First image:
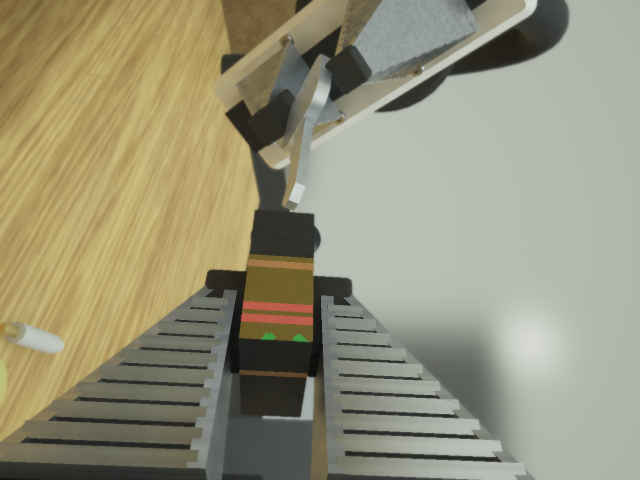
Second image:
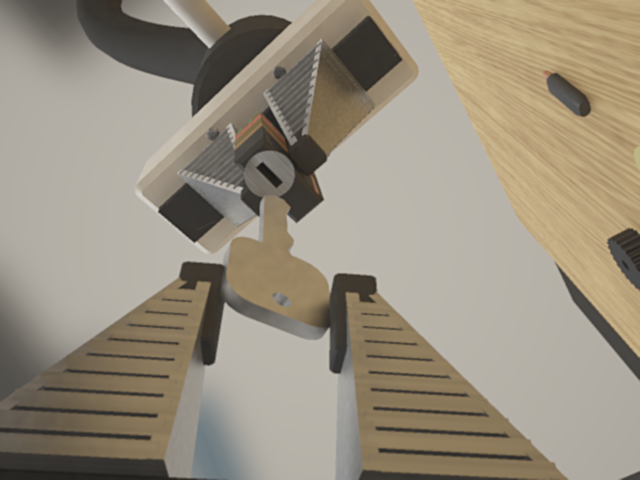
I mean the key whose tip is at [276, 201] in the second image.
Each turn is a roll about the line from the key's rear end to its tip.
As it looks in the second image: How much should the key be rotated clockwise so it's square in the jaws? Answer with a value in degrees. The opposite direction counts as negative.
-23
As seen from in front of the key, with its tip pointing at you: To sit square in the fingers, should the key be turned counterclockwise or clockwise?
clockwise
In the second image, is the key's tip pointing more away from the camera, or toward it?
away
